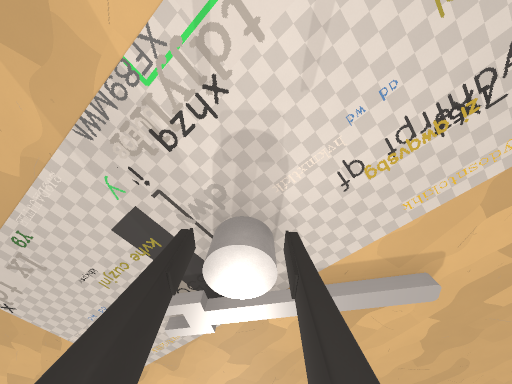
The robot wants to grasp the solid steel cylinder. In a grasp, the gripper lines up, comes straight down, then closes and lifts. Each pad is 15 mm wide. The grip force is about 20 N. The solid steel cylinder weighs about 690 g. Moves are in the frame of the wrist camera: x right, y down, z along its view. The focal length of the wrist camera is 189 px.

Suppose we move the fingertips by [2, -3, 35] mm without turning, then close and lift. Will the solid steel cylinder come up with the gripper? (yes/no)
no
